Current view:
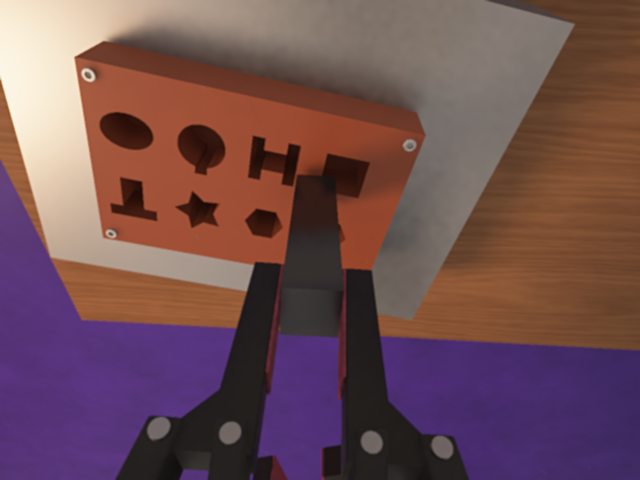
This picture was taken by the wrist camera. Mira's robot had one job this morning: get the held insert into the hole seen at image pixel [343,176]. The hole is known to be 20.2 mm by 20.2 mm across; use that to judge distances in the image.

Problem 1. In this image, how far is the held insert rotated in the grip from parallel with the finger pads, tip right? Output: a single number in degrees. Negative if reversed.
-1.4

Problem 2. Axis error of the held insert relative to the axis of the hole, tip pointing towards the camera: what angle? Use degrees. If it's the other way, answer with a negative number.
-8.5

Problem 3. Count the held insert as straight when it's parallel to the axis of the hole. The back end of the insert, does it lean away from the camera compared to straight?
No

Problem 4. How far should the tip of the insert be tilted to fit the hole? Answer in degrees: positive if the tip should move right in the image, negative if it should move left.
+1.8°

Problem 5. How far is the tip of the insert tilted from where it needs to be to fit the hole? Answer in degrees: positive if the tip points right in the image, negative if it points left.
-1.8°

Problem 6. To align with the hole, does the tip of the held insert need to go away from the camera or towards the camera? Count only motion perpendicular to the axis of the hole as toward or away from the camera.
Towards

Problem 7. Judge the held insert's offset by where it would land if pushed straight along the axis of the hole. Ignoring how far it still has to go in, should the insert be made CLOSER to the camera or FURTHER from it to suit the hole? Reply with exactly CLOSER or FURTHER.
CLOSER

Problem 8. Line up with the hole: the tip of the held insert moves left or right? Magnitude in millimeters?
Right, 13 mm

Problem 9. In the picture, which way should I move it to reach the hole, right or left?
right

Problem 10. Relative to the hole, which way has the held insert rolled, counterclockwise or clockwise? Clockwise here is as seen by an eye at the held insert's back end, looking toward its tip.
Counterclockwise

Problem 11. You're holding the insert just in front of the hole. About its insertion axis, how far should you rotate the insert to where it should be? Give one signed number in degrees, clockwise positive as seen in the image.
+8.4°

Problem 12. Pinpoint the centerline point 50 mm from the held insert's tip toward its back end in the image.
(312, 248)

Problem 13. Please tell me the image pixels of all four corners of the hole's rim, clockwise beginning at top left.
(327, 153), (370, 162), (358, 198), (318, 190)

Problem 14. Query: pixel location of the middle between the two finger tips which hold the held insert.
(312, 279)

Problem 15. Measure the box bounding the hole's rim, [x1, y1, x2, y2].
[318, 153, 370, 198]

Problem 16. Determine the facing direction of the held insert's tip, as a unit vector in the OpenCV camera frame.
[0.00, -0.51, 0.86]

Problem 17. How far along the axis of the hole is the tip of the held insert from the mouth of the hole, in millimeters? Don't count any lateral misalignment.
4 mm

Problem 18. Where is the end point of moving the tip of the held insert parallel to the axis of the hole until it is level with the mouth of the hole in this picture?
(315, 188)

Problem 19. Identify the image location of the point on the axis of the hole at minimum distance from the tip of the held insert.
(343, 181)
